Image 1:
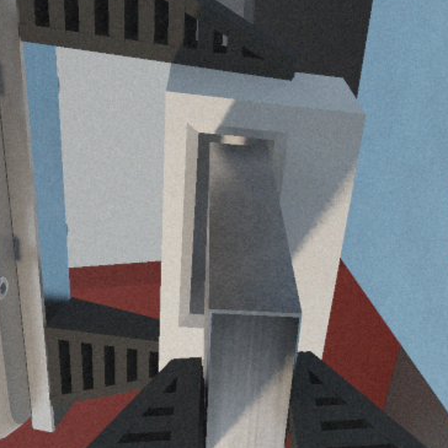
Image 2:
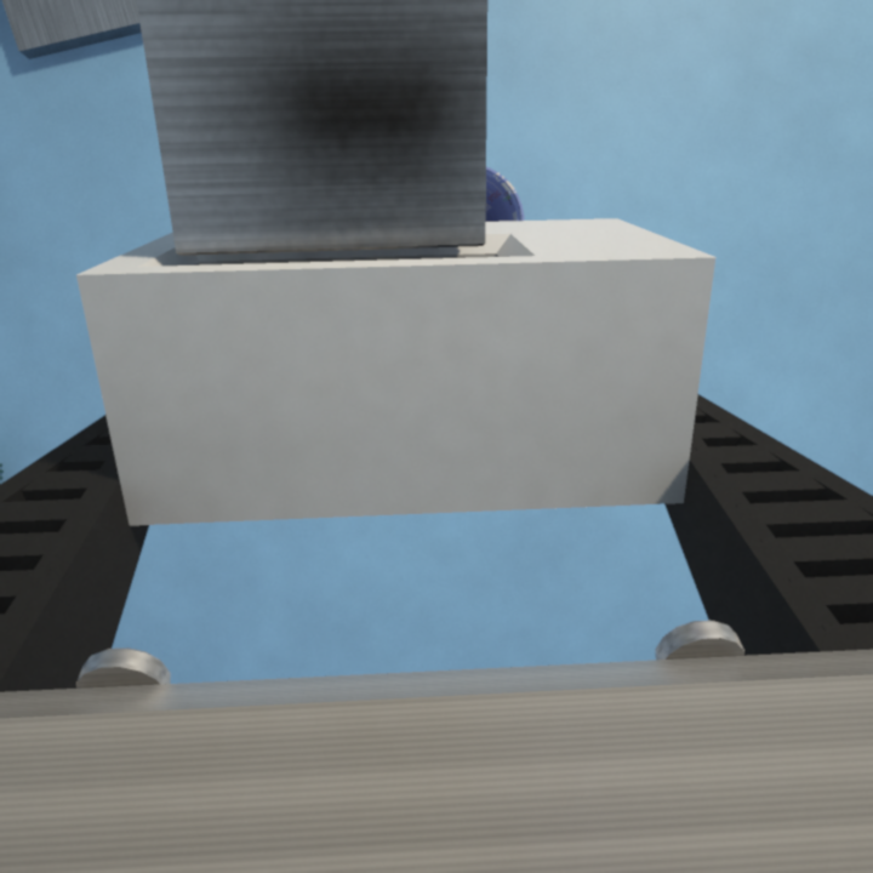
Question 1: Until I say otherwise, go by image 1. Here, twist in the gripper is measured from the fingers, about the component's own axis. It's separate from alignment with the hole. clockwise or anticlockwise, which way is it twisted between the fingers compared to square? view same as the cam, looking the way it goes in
clockwise

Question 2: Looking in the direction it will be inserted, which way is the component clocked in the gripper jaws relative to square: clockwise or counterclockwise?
Clockwise

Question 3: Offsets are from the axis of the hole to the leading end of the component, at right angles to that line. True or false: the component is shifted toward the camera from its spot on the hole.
True

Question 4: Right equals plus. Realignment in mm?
-0.9 mm

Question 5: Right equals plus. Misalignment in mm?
0.9 mm

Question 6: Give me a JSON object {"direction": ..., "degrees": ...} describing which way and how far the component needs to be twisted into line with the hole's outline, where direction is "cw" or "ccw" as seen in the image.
{"direction": "cw", "degrees": 2}

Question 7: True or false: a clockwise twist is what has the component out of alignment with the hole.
False

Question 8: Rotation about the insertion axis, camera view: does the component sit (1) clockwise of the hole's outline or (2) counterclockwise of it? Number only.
2
